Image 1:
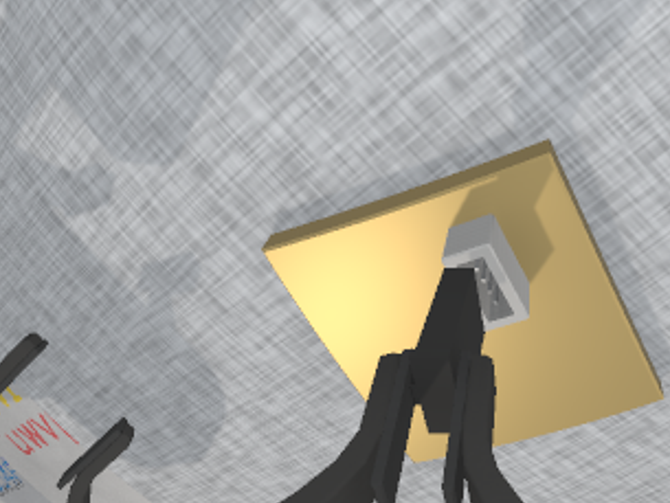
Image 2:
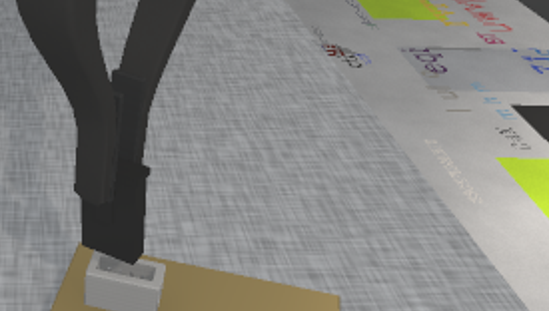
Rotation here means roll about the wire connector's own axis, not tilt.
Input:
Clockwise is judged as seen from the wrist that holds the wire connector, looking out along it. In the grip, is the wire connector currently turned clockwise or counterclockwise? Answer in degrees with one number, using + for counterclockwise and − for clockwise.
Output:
3.7

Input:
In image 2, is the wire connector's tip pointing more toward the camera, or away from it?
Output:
Away

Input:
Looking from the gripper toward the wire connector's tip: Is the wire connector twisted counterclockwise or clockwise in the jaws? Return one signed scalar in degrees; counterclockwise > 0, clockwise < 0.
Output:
3.7

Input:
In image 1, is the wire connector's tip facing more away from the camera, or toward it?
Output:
Away

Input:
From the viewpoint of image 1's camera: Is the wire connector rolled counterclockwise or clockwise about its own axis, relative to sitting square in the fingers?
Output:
Counterclockwise
